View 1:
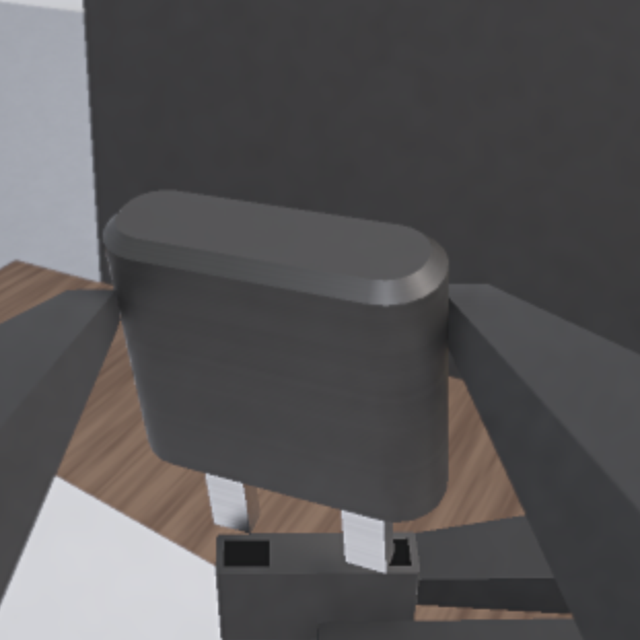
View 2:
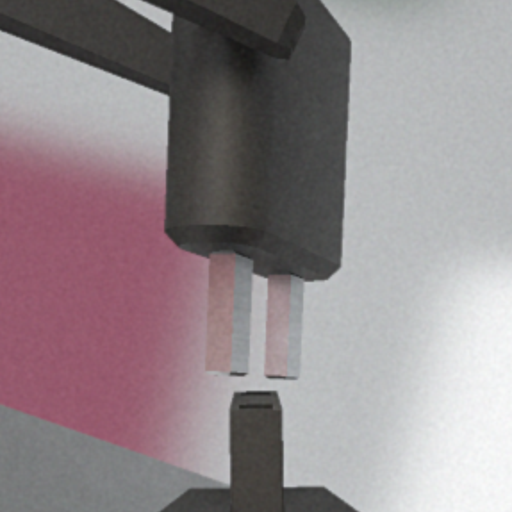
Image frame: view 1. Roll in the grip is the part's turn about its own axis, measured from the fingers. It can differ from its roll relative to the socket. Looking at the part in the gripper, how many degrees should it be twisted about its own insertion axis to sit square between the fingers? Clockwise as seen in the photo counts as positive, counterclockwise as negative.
-23°
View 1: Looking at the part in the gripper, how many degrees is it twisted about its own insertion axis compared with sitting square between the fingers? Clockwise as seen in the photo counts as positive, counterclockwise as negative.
23°
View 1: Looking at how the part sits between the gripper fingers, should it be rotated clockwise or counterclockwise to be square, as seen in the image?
Counterclockwise
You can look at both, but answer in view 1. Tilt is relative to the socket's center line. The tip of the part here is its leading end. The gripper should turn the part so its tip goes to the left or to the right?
So the tip goes to the left.
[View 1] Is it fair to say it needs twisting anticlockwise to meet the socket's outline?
Yes
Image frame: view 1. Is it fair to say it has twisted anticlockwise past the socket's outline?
No
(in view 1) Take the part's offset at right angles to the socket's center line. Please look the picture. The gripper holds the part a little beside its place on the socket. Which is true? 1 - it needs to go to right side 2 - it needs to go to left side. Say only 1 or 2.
1
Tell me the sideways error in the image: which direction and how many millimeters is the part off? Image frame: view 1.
Left, 2 mm
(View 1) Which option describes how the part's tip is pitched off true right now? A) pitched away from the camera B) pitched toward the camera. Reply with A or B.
B
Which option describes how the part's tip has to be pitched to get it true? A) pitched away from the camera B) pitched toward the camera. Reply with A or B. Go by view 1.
A
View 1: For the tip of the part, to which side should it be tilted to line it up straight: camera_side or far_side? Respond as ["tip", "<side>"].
["tip", "far_side"]
